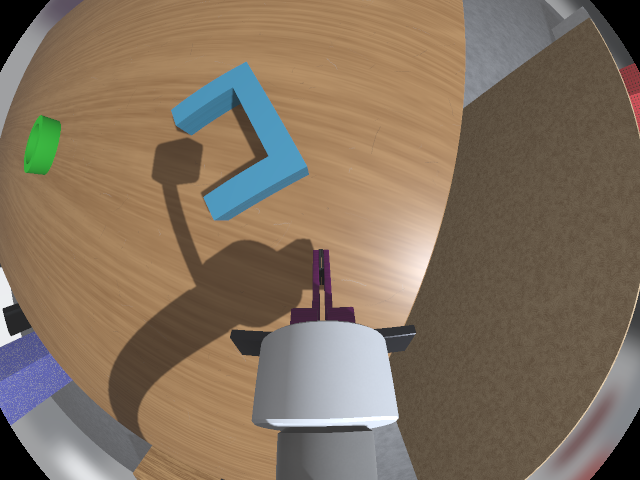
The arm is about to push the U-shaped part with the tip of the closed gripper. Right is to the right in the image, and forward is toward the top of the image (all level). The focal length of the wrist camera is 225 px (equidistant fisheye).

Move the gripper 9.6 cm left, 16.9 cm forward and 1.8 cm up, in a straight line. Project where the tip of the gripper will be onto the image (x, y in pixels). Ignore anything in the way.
(210, 63)

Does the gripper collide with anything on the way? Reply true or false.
true

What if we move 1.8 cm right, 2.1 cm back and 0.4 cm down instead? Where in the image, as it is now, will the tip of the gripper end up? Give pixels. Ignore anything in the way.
(343, 283)

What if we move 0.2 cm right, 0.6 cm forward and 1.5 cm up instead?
(323, 252)

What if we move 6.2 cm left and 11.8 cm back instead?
(254, 379)

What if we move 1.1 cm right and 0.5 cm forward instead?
(336, 251)
